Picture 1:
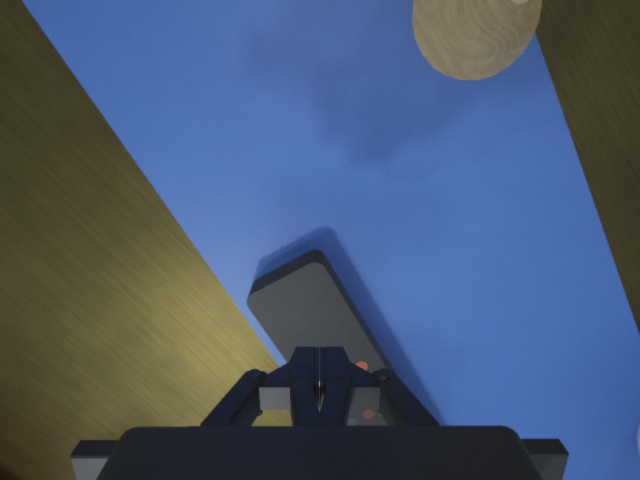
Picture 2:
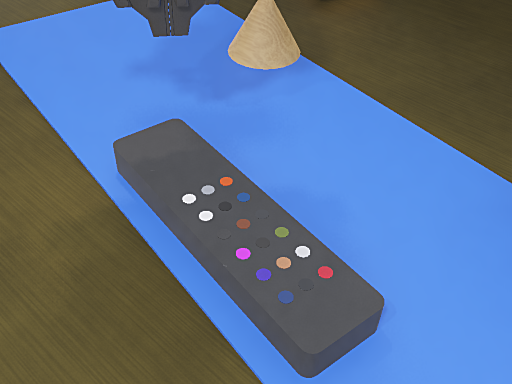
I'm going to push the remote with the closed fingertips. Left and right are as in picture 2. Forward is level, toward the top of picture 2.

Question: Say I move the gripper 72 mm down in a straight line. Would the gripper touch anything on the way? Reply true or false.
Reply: true
